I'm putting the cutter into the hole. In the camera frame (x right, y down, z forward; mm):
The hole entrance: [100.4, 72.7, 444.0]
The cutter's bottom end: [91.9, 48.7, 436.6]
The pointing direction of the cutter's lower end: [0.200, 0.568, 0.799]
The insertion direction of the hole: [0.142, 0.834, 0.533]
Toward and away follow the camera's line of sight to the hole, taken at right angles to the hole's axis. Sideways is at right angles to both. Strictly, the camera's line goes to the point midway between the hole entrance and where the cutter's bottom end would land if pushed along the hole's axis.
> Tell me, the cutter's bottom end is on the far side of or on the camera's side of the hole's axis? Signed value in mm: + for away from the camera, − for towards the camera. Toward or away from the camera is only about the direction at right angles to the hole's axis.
6

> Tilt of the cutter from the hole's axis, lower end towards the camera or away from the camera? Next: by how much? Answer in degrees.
21.9° away

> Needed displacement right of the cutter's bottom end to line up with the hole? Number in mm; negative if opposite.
6
